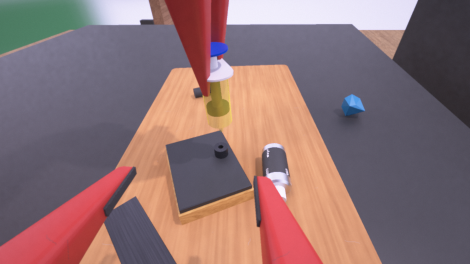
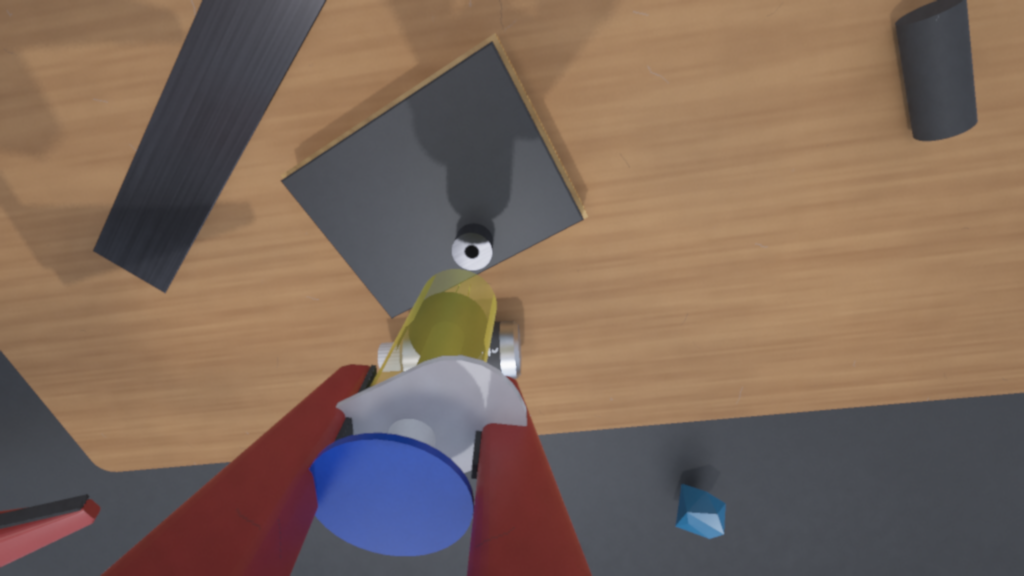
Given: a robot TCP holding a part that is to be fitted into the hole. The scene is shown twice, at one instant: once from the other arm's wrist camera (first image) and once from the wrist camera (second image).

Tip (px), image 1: (221, 130)
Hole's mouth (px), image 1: (220, 146)
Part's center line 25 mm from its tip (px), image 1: (218, 110)
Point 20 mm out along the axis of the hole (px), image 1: (219, 132)
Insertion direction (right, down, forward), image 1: [0.04, 0.78, 0.63]
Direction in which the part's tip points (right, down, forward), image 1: [0.07, 0.75, 0.66]
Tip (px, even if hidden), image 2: (464, 285)
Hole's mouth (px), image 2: (471, 251)
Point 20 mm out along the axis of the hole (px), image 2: (466, 274)
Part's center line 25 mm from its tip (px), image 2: (451, 323)
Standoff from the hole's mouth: 23 mm
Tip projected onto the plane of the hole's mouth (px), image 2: (471, 258)
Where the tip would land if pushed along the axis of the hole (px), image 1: (223, 147)
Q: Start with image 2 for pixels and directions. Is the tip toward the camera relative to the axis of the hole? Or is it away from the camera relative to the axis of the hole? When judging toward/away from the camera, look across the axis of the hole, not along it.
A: Away
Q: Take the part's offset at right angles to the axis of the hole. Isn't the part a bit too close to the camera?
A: No
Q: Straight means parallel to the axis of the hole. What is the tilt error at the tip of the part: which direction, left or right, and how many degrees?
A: Right, 2.6°
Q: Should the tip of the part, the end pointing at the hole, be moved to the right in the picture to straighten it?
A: No
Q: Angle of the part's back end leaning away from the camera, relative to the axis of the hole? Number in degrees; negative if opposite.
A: -1.0
